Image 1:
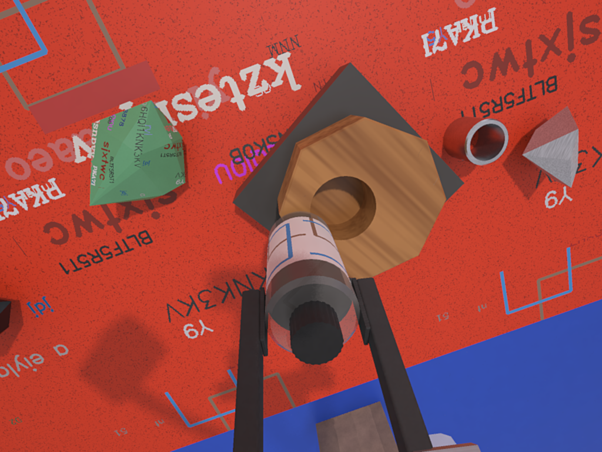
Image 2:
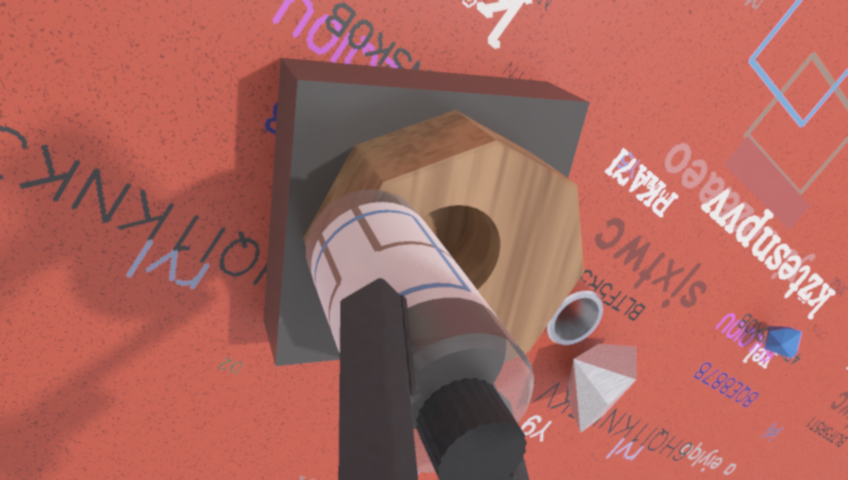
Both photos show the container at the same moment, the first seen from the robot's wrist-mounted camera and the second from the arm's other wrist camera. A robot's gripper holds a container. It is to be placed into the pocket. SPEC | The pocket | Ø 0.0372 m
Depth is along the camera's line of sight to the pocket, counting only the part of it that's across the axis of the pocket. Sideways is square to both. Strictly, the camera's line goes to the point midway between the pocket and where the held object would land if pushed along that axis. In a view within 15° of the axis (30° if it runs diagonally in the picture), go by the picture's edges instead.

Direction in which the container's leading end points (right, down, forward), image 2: [-0.32, -0.45, 0.83]
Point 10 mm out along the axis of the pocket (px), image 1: (347, 214)
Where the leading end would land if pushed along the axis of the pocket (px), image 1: (299, 239)
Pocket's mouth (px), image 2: (447, 258)
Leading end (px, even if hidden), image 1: (299, 239)
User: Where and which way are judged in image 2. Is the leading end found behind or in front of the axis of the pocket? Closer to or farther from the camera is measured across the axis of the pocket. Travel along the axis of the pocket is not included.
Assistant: In front
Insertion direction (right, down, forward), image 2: [-0.35, -0.45, 0.82]
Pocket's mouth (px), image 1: (343, 209)
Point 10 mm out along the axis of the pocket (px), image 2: (460, 274)
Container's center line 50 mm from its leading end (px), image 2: (420, 343)
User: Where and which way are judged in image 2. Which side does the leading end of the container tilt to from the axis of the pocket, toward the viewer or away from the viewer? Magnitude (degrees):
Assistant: Away, 1 deg
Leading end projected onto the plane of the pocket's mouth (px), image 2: (363, 240)
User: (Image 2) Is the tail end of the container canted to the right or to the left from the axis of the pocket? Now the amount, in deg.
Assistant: Left, 1 deg
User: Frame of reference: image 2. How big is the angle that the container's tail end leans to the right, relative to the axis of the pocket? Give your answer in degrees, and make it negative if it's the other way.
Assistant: -1
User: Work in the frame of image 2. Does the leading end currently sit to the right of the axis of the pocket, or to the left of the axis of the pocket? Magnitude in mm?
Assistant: Left, 18 mm
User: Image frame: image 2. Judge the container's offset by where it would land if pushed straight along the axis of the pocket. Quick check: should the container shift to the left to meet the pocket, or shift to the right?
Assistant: It should shift to the right.
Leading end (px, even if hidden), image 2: (364, 241)
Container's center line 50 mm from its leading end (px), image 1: (307, 287)
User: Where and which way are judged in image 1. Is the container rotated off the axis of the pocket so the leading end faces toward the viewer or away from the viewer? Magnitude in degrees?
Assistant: 0 deg
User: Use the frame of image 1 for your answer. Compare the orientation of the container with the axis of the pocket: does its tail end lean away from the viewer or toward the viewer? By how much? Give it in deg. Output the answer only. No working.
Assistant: 0 deg
